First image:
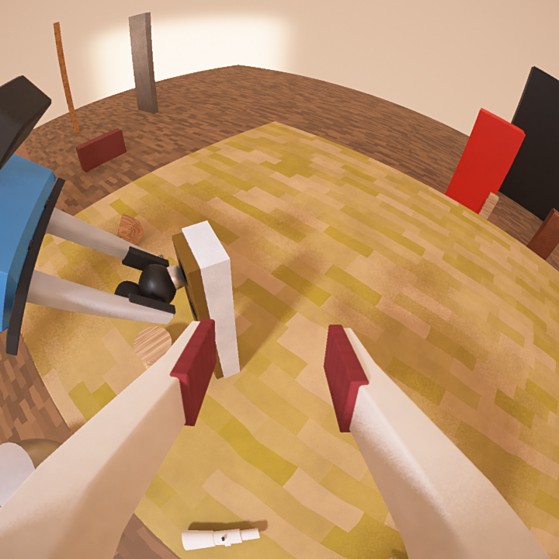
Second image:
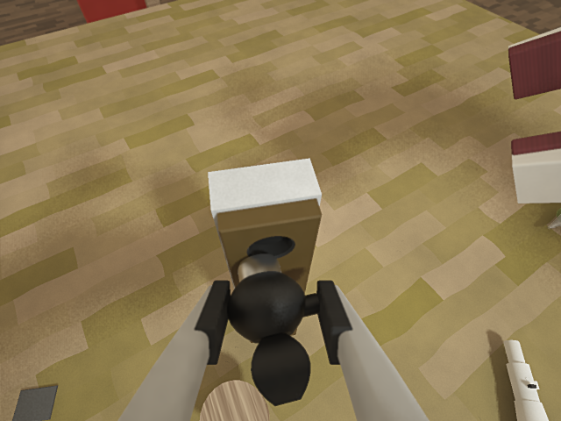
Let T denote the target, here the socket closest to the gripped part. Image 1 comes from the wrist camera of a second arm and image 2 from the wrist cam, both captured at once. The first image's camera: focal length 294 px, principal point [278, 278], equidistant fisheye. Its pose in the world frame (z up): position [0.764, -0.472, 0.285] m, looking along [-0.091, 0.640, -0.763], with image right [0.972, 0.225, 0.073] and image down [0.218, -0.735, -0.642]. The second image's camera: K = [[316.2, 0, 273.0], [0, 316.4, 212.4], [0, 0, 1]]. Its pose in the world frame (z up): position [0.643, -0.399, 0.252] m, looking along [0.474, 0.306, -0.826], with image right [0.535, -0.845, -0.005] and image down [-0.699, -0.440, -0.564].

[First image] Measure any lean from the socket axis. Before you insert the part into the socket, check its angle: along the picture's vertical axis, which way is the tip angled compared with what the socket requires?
Up
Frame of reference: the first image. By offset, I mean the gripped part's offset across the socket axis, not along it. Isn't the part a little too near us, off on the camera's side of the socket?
No
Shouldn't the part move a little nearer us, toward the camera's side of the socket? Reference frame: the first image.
Yes
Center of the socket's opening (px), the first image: [183, 272]
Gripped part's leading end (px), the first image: [181, 274]
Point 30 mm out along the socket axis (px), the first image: [139, 288]
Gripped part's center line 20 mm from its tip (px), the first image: [154, 286]
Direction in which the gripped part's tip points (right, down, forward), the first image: [0.85, -0.42, 0.33]
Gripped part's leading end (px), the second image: [257, 261]
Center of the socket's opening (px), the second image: [271, 248]
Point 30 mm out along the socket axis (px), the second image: [287, 330]
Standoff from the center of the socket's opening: 0.8 mm
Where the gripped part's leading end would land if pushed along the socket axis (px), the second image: [257, 259]
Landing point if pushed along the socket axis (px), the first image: [182, 273]
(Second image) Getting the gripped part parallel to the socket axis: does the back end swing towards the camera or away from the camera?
Towards
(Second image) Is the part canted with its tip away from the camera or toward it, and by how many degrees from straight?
Tip toward the camera, 4.5°
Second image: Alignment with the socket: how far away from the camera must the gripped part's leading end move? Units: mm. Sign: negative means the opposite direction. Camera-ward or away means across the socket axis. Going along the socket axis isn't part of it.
-6.8
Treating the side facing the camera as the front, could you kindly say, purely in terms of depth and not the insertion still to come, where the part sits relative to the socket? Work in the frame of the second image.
Behind it
